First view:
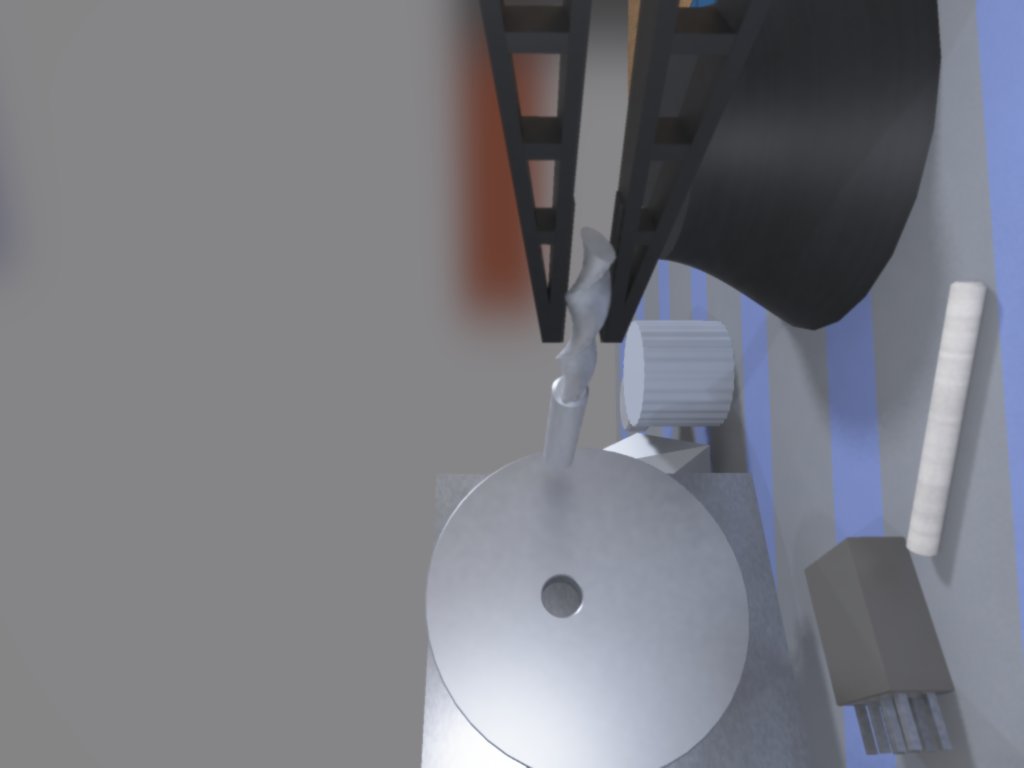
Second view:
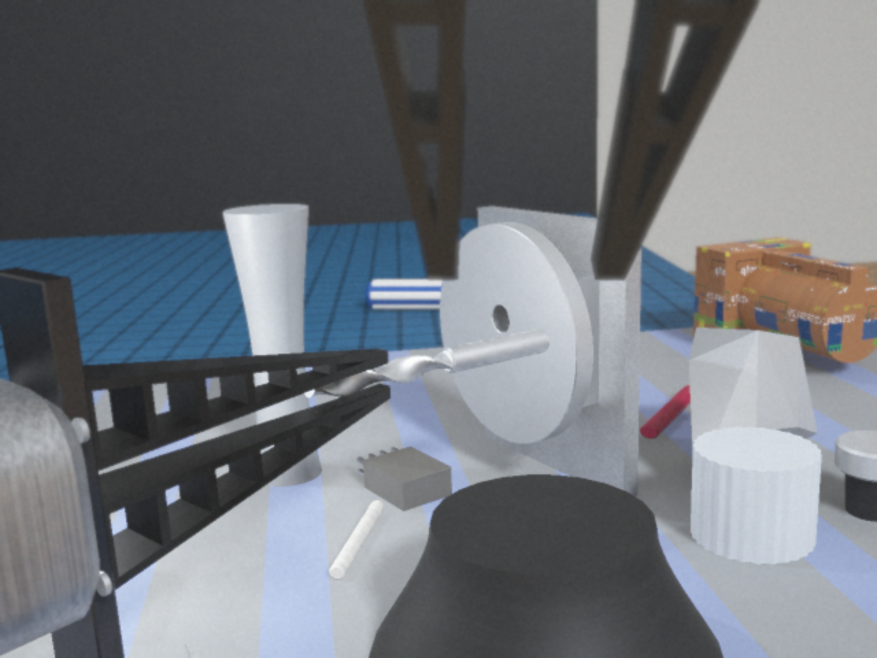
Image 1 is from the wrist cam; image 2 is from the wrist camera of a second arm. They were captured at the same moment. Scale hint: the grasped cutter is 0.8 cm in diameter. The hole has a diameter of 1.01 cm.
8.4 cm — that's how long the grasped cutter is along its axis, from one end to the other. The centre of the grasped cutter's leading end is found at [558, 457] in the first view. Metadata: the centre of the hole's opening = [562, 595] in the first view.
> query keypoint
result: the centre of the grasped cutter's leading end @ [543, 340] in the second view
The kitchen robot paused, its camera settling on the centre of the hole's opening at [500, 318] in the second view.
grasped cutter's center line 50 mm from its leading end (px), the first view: [576, 358]
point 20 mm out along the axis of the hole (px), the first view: [569, 574]
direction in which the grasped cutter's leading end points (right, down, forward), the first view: [-0.01, 0.49, 0.87]
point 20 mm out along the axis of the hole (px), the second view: [455, 328]
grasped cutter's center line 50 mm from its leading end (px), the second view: [412, 368]
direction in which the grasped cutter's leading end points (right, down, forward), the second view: [0.85, -0.17, 0.50]
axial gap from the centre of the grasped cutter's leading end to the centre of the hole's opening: 8.2 mm
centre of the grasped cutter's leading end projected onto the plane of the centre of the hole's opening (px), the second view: [562, 335]
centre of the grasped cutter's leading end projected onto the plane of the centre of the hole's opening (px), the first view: [556, 470]

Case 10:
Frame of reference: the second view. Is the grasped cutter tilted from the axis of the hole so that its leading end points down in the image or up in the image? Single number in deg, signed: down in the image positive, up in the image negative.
0

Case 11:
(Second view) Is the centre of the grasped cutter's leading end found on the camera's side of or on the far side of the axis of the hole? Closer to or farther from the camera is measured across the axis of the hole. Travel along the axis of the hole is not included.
camera's side

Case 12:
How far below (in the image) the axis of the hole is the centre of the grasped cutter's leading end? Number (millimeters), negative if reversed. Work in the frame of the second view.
+10.2

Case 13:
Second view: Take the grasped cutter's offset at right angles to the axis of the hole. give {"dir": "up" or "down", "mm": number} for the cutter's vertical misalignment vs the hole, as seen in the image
{"dir": "down", "mm": 10.2}

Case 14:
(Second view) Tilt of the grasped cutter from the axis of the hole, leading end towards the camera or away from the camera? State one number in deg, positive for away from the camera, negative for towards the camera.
-1
